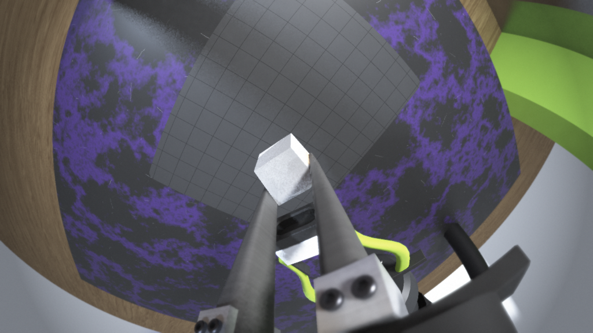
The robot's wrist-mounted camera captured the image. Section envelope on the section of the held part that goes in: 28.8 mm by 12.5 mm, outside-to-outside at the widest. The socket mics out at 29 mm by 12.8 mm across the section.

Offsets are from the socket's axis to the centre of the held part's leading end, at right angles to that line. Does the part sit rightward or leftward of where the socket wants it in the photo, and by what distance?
Rightward, 16.5 mm
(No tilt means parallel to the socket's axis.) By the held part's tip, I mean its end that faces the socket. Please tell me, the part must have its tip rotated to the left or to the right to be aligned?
To the left.
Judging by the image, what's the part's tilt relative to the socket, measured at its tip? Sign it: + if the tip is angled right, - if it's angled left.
4.5°
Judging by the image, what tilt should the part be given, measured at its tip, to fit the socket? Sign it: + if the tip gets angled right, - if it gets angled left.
-4.5°
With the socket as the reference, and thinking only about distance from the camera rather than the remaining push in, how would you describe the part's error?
Further from the camera than the target
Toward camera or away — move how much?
23.2 mm toward the camera.
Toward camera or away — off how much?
23.2 mm away from the camera.
